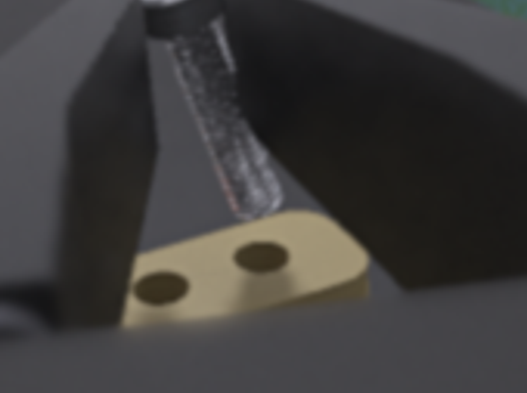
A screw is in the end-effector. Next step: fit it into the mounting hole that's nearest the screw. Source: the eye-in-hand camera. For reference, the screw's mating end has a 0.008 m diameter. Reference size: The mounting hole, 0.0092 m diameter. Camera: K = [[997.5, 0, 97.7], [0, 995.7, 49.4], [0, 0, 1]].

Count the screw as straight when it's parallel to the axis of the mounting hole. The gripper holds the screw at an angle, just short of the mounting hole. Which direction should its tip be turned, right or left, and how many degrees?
Left, 14 degrees
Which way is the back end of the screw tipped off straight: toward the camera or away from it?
The back end is tipped toward the camera.
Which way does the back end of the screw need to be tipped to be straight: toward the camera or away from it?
The back end needs to be tipped away from the camera.
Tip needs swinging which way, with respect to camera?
Toward the camera.
